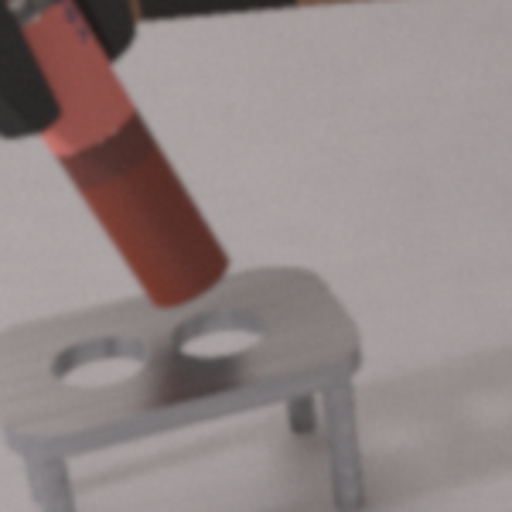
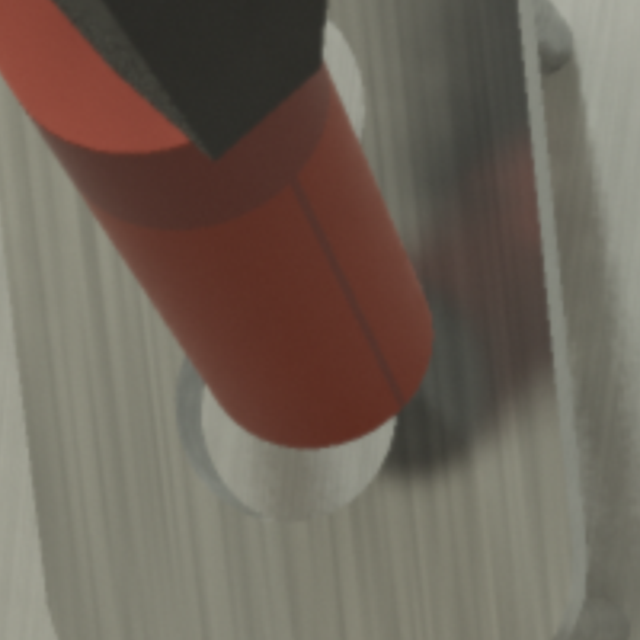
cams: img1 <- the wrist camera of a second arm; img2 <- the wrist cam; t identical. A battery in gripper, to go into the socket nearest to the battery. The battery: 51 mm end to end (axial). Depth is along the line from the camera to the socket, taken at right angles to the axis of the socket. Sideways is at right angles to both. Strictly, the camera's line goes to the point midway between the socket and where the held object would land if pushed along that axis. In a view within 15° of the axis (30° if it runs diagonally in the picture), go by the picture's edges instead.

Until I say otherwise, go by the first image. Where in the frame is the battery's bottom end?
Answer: (191, 281)

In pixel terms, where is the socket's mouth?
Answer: (218, 331)

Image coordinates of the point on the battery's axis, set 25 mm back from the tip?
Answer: (110, 154)

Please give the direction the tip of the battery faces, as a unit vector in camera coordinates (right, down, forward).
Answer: [0.39, 0.77, 0.51]

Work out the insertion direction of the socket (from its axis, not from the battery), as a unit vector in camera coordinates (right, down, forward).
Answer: [0.04, 0.87, 0.50]

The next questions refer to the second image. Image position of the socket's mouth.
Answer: (284, 406)

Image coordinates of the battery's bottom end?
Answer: (320, 346)

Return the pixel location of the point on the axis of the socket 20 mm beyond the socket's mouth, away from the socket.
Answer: (153, 358)

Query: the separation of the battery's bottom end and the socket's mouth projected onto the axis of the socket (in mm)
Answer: 7

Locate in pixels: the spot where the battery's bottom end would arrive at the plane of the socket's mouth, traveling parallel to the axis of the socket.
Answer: (358, 364)

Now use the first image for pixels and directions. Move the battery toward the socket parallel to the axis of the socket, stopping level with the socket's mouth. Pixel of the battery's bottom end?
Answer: (197, 320)

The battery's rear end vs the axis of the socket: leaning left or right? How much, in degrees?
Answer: 21° left

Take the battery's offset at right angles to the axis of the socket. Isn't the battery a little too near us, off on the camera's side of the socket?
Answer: No

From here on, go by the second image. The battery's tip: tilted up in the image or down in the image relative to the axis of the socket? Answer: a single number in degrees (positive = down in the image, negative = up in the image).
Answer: 21

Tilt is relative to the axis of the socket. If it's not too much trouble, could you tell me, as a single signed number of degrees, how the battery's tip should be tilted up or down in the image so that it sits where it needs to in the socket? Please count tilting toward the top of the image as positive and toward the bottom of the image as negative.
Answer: +21°
